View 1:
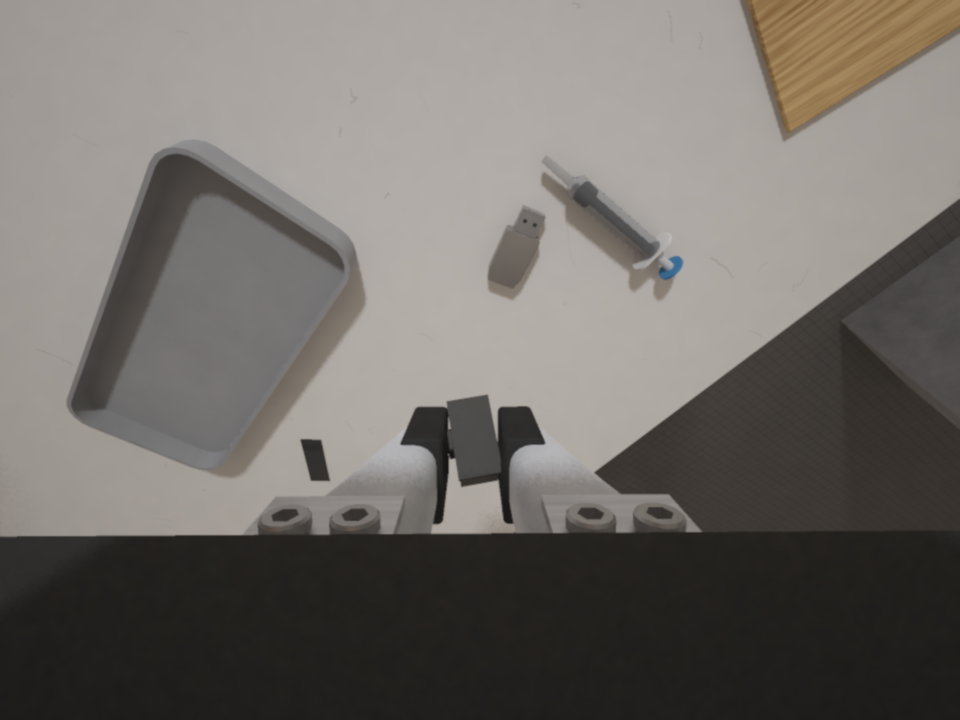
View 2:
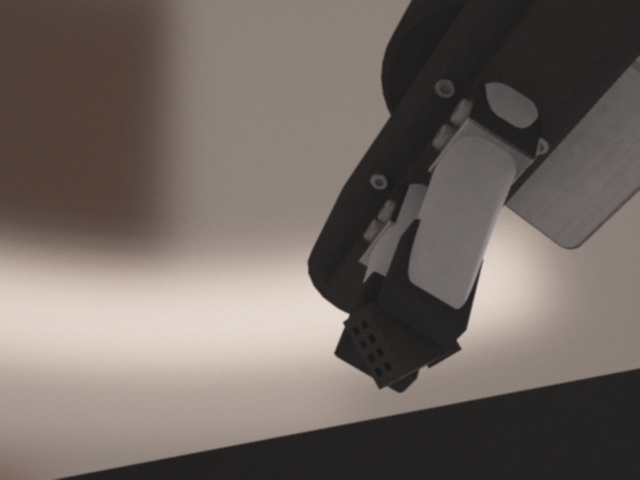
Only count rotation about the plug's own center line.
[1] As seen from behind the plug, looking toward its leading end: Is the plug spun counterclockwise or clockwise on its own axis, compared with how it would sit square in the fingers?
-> counterclockwise
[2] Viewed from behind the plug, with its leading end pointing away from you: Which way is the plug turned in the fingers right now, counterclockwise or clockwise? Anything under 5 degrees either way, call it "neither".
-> counterclockwise
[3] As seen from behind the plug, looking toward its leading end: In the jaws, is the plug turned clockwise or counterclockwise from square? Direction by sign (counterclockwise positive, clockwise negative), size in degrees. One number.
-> +10
